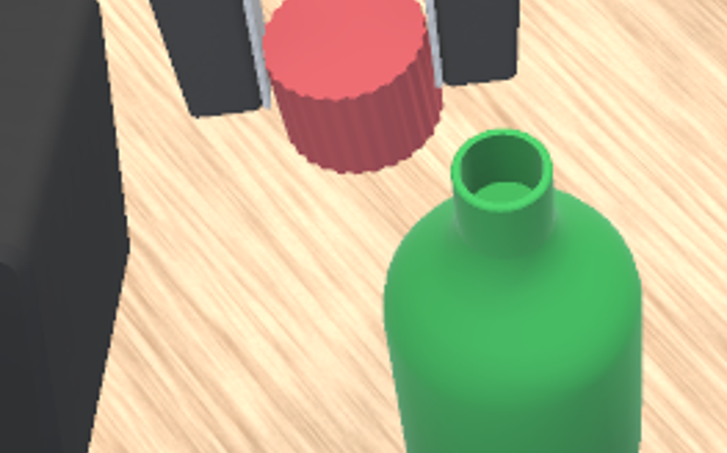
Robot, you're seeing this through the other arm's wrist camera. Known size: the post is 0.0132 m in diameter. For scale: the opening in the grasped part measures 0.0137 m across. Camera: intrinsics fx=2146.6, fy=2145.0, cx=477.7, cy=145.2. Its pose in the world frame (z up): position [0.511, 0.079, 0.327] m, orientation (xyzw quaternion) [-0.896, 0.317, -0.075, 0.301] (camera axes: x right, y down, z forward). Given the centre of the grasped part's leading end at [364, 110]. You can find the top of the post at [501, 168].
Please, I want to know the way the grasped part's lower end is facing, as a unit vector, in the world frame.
[0.04, -0.07, -1.00]
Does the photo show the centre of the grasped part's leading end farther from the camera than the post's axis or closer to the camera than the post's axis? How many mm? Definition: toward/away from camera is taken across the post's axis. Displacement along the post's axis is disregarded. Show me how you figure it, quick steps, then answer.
Lower end at [364, 110], post at [501, 168]
Gap along the axis ≈ 31.6 mm
Pushed straight on, it lands at [389, 262]
Its miss has a component of 80.1 px closer to the camera
Scale that way ≈ 6.52 px/mm
Offset = 80.1 / 6.52 = 12.3 mm
So: closer, 12.3 mm
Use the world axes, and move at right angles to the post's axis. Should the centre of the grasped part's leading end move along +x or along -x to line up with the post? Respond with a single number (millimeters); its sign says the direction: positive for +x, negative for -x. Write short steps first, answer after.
Move right ≈ 15.6 mm, along [0.85, -0.53, 0.00]
Move farther from the camera ≈ 12.3 mm, along [0.53, 0.85, 0.00]
x: 15.6 × 0.85 + 12.3 × 0.53 = 19.8 mm
So: 19.8
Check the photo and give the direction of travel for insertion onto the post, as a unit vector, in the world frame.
[0.00, 0.00, -1.00]
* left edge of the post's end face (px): [450, 174]
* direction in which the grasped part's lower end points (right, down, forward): [0.13, 0.61, 0.78]
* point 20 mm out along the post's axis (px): [493, 72]
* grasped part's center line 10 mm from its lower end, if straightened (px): [355, 55]
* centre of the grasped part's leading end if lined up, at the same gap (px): [488, 11]
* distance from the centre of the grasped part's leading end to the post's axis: 19.8 mm
